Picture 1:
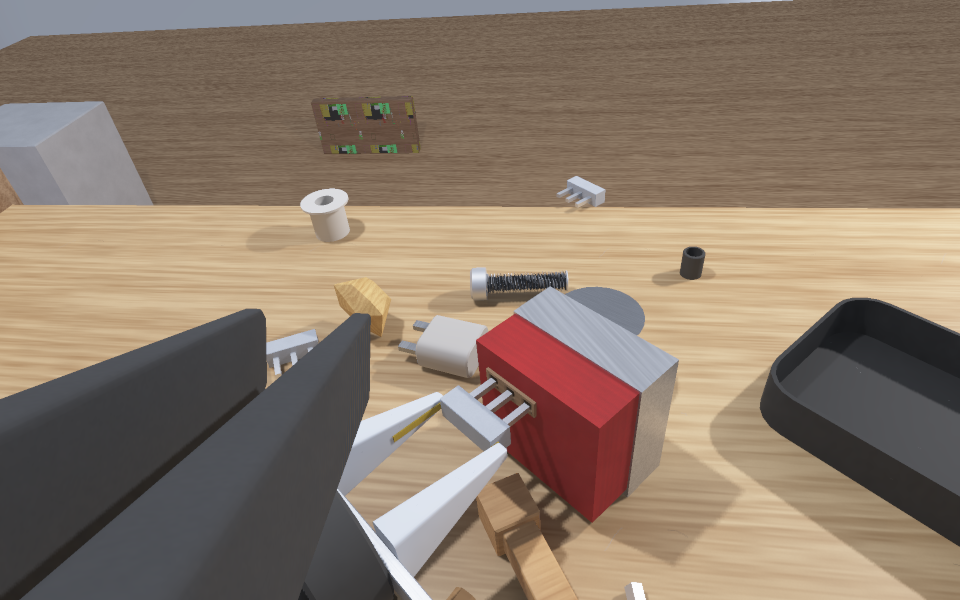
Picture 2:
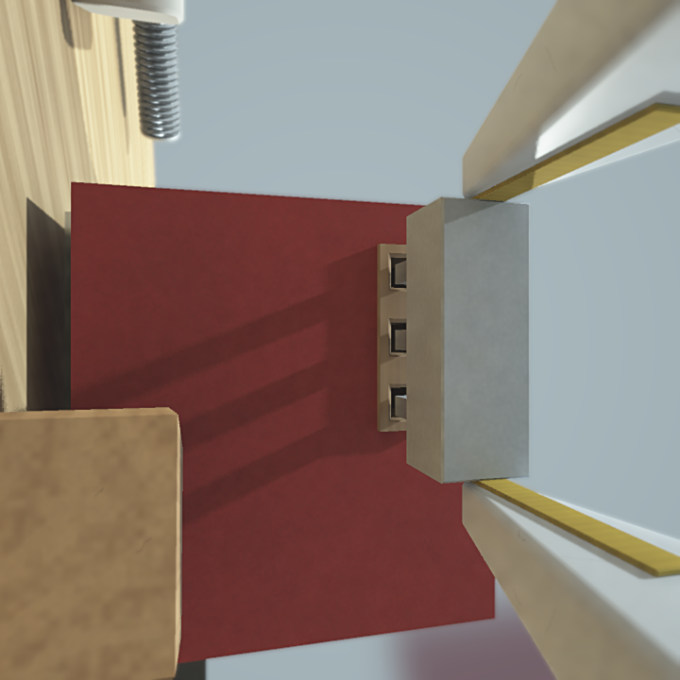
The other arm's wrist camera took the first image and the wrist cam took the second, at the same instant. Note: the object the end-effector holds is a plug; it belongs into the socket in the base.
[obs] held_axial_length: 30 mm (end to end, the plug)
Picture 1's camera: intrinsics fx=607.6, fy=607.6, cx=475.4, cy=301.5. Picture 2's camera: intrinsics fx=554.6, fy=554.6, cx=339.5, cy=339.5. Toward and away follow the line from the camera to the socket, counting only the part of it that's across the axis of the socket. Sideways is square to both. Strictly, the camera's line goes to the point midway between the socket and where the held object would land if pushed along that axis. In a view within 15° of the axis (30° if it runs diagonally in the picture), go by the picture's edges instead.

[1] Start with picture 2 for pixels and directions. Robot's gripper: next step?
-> It's lined up and straight, so slide it straight in.
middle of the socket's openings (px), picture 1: (509, 392)
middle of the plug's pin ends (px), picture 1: (509, 394)
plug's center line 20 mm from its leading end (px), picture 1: (480, 416)
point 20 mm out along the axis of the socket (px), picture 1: (480, 415)
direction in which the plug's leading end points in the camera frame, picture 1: [0.74, -0.47, 0.47]
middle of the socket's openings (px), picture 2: (406, 337)
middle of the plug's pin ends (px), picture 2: (404, 339)
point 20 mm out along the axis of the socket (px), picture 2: (455, 337)
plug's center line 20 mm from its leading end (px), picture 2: (453, 339)
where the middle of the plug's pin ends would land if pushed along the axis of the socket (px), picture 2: (404, 339)
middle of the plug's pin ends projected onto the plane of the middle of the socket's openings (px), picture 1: (510, 394)
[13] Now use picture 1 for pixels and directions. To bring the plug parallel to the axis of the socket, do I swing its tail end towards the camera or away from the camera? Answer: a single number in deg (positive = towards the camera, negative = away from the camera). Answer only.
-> 0
